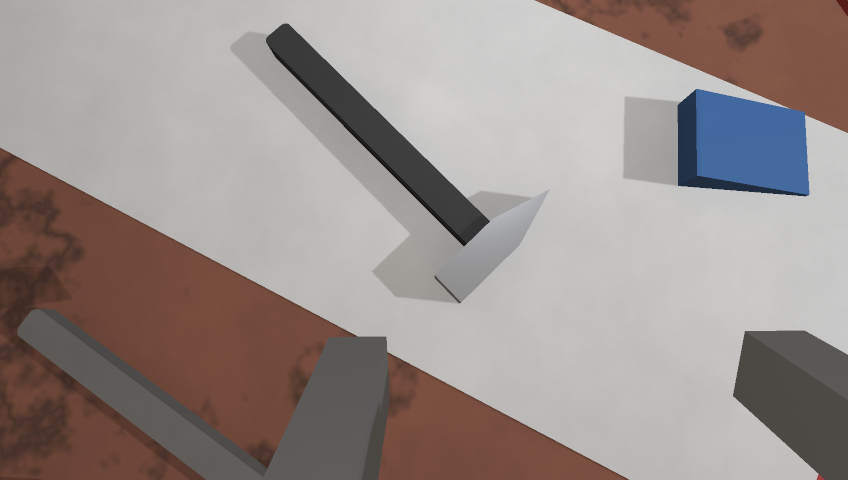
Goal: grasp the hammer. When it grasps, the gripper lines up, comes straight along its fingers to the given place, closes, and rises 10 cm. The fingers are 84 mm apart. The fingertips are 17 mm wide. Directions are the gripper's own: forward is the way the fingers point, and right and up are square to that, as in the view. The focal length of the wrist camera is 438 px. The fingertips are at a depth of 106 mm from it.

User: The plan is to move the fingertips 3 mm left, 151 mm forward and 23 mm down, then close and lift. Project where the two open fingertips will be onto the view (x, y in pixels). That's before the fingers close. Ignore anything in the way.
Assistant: (409, 263) and (551, 260)

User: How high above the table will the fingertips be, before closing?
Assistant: 9 mm

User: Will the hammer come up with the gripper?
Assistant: Yes.

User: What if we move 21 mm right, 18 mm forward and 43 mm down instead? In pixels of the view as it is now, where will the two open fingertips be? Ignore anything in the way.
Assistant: (466, 458) and (742, 455)

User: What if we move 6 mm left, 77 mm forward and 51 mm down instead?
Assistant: (396, 374) and (586, 372)

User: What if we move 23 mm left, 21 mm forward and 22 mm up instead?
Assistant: (310, 256) and (613, 251)
